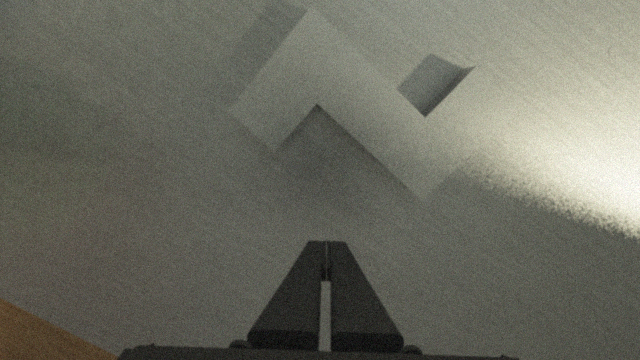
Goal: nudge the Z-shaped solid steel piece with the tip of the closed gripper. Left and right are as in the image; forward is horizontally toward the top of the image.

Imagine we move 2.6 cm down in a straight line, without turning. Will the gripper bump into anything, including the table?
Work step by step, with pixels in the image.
Path of the gripper's tip: (326, 246) to (327, 222)
Height above the table: 4.0 cm to 1.5 cm
Nothing is in the way.
Answer: No
